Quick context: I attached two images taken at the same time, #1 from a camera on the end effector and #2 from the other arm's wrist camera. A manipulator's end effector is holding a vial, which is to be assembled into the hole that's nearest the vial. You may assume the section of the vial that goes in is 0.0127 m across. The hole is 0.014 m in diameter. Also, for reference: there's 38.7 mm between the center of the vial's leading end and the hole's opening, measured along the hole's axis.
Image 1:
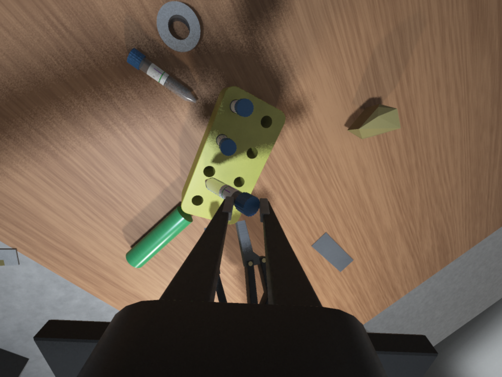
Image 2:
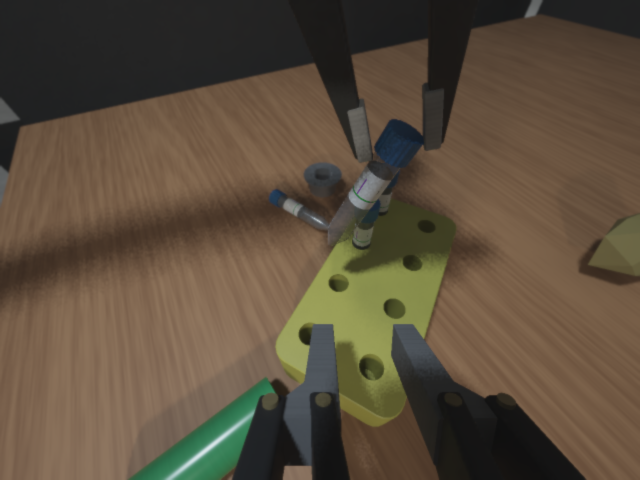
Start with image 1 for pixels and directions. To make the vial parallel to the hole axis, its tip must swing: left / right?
Right
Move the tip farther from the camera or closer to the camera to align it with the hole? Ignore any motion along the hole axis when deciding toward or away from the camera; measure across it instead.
Farther
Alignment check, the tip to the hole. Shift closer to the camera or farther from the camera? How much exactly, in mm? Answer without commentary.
Farther, 4 mm
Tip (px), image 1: [206, 180]
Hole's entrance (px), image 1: [209, 171]
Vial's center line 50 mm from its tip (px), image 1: [233, 196]
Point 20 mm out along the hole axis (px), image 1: [211, 177]
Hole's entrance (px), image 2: [338, 282]
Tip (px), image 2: [330, 243]
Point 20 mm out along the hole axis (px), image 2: [340, 266]
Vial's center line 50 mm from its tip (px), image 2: [374, 178]
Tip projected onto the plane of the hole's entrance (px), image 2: [329, 278]
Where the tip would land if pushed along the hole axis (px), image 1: [203, 169]
